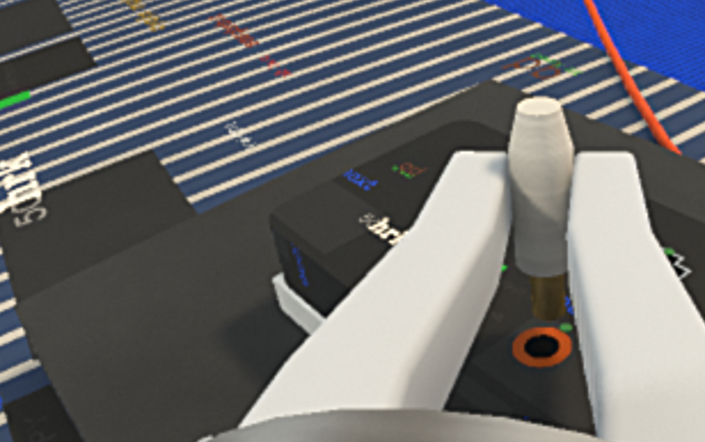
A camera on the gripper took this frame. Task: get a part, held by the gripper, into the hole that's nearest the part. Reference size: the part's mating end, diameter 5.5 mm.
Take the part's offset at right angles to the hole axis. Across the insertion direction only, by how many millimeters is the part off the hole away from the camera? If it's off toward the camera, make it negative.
+3.1 mm
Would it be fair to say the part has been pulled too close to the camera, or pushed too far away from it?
pushed
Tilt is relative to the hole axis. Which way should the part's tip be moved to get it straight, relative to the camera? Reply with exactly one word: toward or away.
away
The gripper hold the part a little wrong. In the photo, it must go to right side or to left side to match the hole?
Left side
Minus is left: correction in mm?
-1.7 mm
